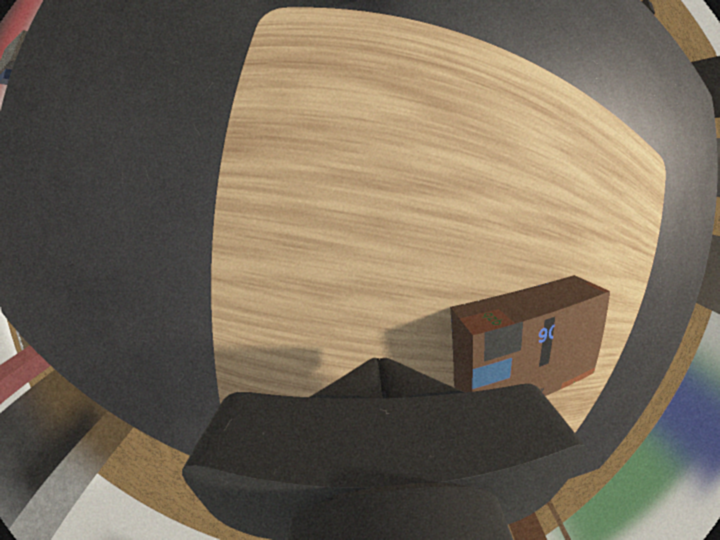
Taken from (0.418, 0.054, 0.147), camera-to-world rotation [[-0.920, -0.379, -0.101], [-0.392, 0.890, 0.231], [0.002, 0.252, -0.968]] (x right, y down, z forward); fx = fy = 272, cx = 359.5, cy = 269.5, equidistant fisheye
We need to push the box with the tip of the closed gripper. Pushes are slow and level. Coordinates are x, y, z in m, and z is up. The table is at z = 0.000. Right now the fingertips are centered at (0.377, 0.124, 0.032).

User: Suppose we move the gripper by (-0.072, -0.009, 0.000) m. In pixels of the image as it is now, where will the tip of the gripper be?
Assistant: (494, 385)

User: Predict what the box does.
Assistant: It slides, and turns counterclockwise by about 10° (seen from above).
